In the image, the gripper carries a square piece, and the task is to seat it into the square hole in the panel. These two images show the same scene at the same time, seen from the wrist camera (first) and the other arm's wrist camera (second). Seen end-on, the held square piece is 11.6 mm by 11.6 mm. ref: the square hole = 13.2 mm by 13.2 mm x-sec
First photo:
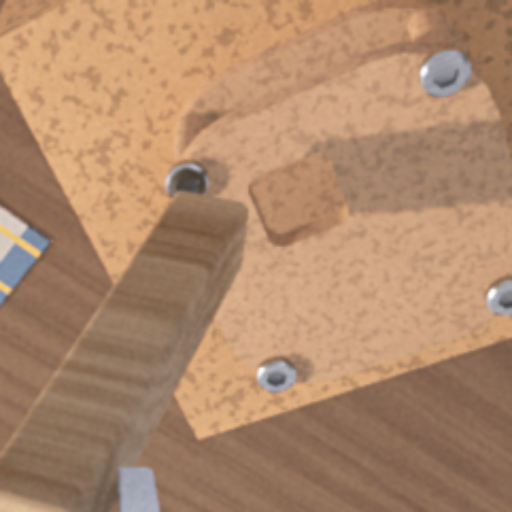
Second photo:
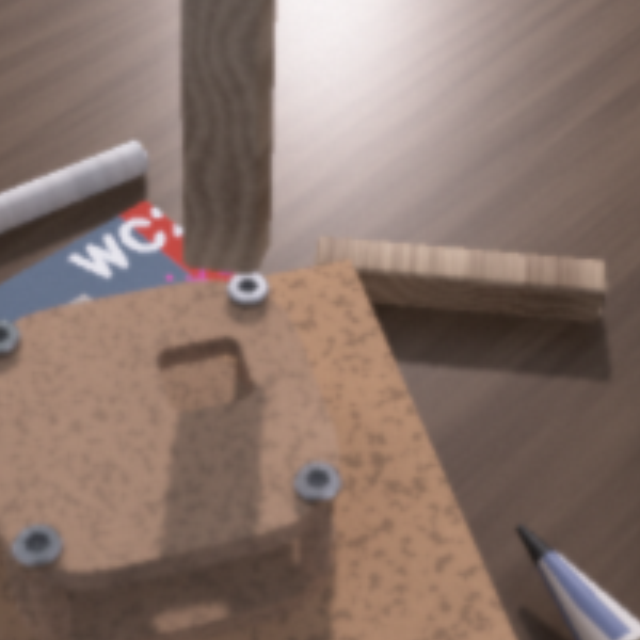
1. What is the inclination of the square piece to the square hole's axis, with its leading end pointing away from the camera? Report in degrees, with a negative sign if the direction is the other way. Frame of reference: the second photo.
-16
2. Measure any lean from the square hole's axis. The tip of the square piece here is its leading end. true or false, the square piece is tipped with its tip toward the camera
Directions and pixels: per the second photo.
true
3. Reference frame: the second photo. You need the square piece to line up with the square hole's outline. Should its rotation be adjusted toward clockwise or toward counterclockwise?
It should be adjusted toward counterclockwise.
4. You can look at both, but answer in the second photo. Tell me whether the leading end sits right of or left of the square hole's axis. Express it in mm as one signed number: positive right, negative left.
4
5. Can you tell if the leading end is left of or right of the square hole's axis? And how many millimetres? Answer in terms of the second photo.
4 mm right
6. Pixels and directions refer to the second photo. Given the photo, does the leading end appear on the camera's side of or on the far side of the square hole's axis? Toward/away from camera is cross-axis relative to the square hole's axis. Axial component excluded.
Far side
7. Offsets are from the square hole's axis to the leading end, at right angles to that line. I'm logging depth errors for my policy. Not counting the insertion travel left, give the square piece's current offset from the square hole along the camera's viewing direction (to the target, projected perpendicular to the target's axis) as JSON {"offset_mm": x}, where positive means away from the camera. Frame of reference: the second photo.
{"offset_mm": 13}
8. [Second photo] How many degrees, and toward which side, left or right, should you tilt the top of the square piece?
3 degrees, left
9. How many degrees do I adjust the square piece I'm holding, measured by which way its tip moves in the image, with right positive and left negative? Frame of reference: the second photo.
3°
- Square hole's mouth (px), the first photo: [298, 201]
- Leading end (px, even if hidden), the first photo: [209, 229]
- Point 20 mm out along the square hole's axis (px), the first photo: [306, 265]
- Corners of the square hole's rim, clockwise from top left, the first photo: [243, 182], [325, 147], [352, 220], [273, 251]
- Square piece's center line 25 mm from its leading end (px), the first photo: [156, 318]
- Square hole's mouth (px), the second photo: [204, 373]
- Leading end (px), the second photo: [227, 256]
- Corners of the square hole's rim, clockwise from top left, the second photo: [153, 350], [236, 334], [257, 396], [171, 414]
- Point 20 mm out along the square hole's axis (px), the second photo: [199, 282]
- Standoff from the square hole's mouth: 12 mm
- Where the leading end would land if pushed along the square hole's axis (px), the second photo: [229, 308]
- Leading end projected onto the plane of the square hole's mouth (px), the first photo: [209, 194]
